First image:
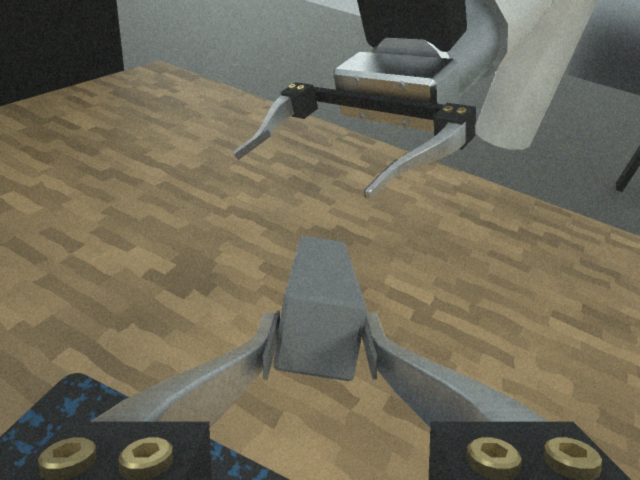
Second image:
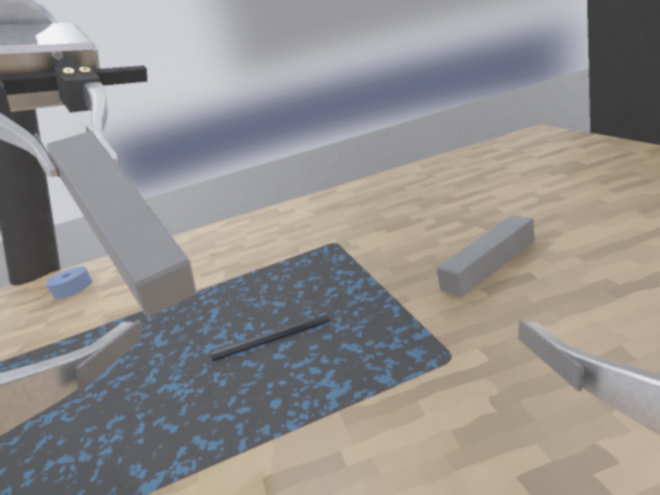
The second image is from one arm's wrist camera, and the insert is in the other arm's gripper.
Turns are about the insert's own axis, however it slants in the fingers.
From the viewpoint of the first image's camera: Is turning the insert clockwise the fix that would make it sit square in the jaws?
No
